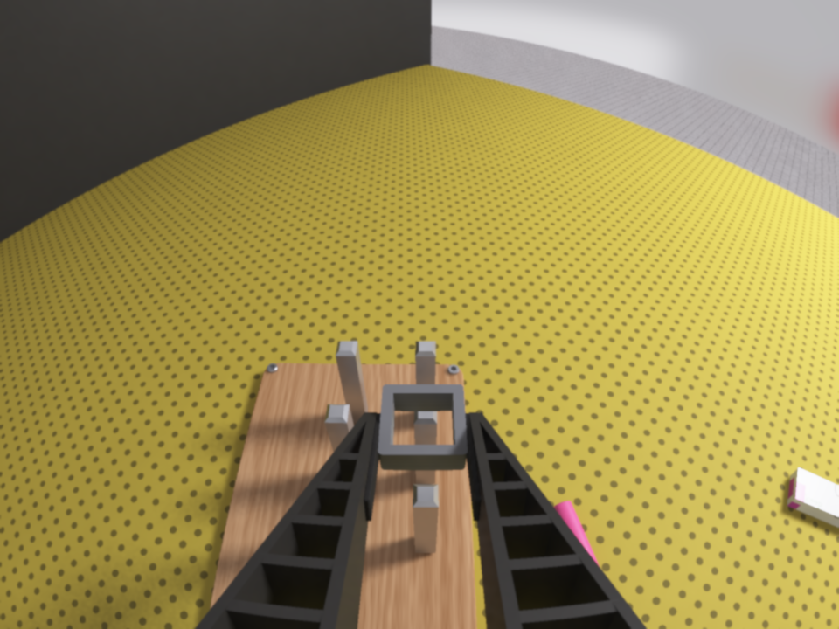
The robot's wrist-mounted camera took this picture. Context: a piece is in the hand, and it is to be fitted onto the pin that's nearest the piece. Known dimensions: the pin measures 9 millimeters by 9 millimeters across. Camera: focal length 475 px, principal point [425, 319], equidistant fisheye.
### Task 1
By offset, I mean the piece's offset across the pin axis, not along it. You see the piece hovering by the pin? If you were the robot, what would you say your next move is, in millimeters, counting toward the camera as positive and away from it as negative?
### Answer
+1.1 mm
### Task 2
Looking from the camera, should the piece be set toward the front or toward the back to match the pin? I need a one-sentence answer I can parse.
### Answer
It should be set toward the front.
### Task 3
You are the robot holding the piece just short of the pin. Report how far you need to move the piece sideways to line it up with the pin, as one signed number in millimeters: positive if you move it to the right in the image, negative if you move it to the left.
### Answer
+0.7 mm
